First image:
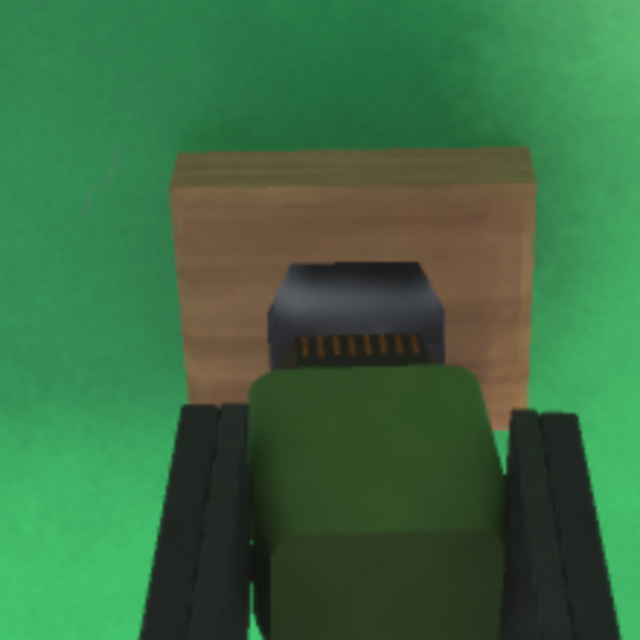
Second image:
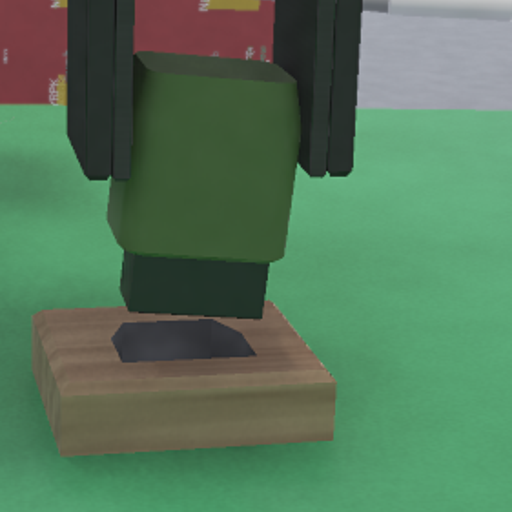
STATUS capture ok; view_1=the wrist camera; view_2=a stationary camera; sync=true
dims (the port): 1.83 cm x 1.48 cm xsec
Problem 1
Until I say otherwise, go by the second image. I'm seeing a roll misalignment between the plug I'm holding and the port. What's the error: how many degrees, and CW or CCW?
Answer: 2° CW
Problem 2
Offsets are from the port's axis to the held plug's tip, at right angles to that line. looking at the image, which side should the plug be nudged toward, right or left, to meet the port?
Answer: left
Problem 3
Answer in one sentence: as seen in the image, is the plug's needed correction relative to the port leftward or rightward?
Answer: Its needed correction is leftward.
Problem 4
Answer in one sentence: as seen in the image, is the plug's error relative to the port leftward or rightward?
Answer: Its error is rightward.
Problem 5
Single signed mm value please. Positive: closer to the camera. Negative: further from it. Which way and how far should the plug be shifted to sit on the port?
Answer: -3.5
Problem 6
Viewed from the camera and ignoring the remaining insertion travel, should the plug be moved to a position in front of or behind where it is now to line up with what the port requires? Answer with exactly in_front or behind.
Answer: behind
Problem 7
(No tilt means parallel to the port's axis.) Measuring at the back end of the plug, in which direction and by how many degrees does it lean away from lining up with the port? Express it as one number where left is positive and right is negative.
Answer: -5°
